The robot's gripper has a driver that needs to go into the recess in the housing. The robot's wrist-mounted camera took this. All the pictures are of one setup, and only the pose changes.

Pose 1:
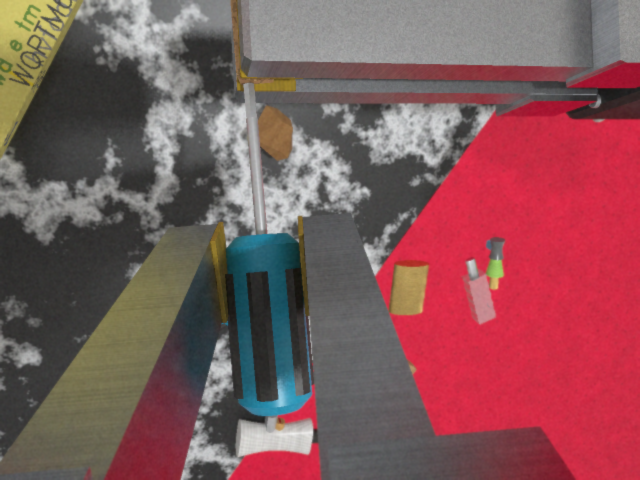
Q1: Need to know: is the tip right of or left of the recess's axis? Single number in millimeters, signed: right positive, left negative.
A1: -2
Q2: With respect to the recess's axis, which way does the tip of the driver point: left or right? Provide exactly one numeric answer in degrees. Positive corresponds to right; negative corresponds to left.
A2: 0
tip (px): (248, 84)

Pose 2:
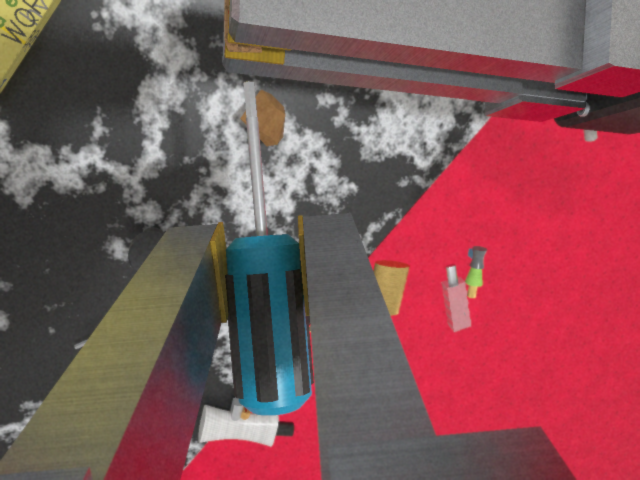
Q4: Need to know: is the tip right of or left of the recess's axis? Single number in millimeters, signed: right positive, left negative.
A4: +2
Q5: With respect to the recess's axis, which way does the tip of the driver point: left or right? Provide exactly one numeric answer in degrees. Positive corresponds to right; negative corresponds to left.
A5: -5
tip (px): (248, 82)

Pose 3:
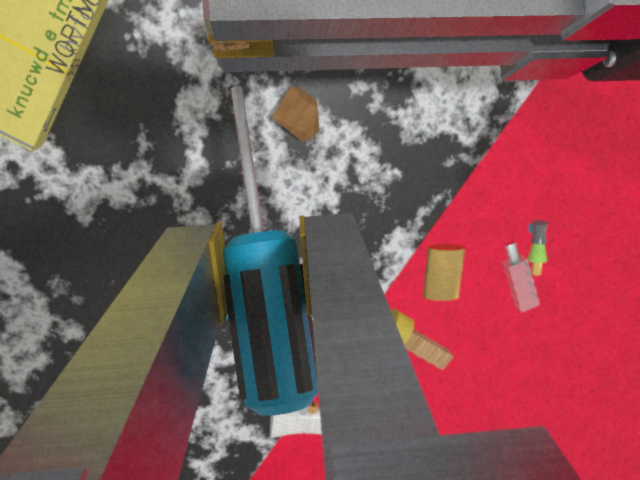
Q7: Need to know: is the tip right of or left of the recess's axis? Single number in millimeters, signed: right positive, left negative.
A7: +1
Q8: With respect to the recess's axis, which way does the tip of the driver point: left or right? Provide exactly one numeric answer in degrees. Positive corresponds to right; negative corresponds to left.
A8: -3
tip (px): (236, 87)

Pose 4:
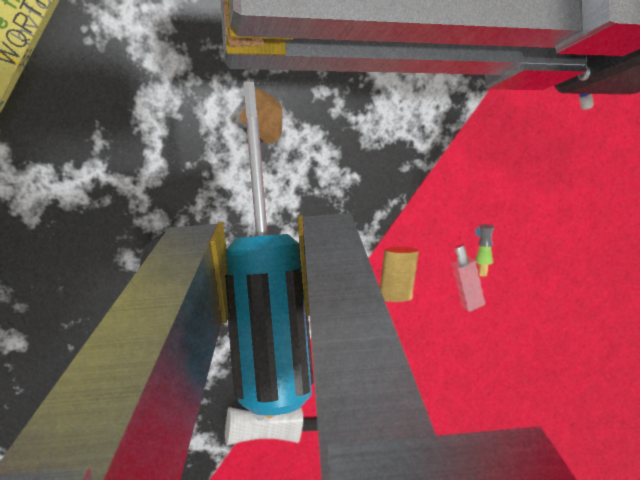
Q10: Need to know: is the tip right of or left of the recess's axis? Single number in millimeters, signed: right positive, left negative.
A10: 0
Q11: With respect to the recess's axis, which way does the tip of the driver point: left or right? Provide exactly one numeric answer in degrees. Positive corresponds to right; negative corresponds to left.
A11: 0
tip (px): (248, 82)

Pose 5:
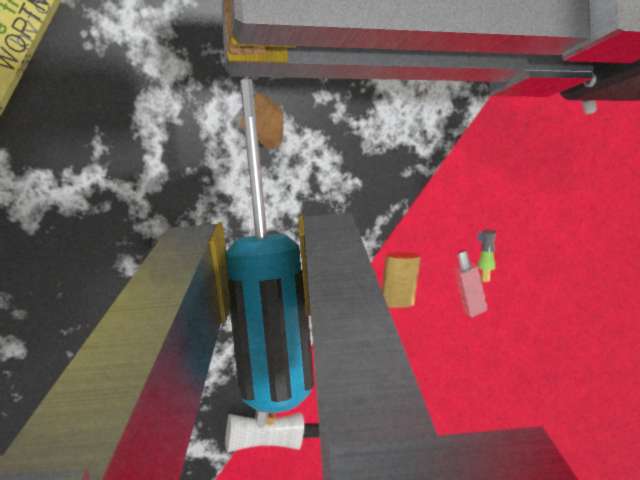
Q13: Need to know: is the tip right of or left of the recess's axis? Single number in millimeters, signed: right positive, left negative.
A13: -1
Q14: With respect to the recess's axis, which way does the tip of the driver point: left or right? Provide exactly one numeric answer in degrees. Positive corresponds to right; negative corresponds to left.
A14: -1
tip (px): (245, 79)
